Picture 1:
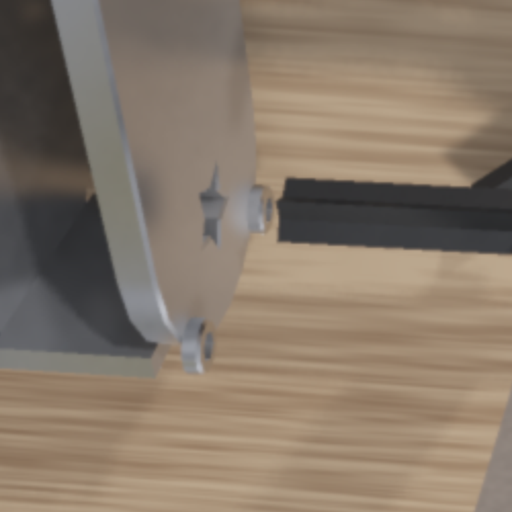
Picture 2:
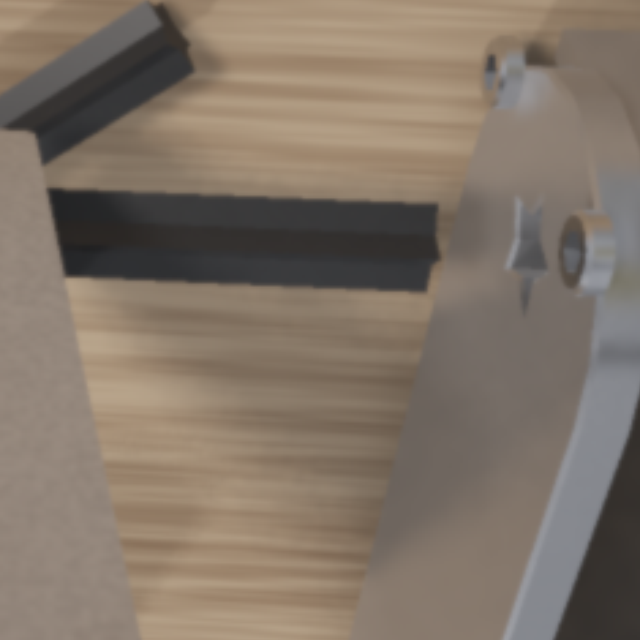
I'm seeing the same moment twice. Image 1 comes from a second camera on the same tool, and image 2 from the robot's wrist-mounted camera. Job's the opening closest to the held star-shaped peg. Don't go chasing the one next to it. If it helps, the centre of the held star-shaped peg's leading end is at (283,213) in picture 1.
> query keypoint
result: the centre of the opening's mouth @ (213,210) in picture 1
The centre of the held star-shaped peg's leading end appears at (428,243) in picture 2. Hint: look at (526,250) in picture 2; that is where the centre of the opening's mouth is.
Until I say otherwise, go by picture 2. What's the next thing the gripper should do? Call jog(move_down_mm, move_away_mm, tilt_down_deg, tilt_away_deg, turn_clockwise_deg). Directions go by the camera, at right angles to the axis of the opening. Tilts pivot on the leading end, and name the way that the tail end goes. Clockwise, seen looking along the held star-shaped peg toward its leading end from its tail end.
jog(0.2, -0.3, 0, 0, 0)
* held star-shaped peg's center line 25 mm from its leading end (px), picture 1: (499,224)
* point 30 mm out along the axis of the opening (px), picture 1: (472,226)
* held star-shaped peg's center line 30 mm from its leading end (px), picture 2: (74,229)
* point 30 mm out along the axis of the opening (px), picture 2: (169,234)
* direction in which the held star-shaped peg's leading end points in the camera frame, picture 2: [1.00, 0.04, -0.05]
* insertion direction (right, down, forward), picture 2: [1.00, 0.04, -0.04]
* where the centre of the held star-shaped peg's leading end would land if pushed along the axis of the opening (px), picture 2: (525,247)
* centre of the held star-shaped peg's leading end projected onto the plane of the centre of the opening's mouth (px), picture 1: (214,208)
